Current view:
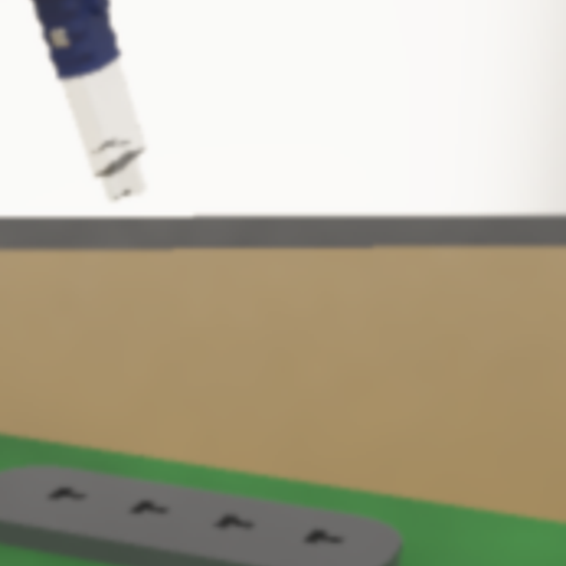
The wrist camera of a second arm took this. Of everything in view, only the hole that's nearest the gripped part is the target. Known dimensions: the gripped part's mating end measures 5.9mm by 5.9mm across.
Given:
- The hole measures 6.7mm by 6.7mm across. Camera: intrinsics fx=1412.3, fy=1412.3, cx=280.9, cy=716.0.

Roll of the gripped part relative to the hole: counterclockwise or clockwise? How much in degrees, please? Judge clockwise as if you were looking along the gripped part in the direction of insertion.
Unclear from this view: somewhere between 34 degrees clockwise and 9 degrees counterclockwise. I'd look again from closer, or from another side.
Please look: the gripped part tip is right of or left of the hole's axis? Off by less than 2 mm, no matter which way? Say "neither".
Left
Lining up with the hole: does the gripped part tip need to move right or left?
Right
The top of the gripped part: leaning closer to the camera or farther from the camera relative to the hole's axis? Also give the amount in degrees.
6 degrees closer
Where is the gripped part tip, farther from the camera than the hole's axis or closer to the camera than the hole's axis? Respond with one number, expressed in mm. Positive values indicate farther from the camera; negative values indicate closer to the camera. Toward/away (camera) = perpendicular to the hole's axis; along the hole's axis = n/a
-2
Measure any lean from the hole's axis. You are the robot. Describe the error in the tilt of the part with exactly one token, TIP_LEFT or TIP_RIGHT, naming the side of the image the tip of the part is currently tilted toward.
TIP_RIGHT
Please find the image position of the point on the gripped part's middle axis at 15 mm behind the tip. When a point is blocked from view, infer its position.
(101, 102)
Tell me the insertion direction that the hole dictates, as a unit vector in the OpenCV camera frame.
[-0.03, 0.87, 0.49]
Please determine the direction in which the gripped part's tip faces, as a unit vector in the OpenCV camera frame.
[0.26, 0.77, 0.58]
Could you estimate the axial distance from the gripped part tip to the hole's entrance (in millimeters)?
56
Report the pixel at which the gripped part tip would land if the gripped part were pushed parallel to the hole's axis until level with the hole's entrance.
(137, 512)
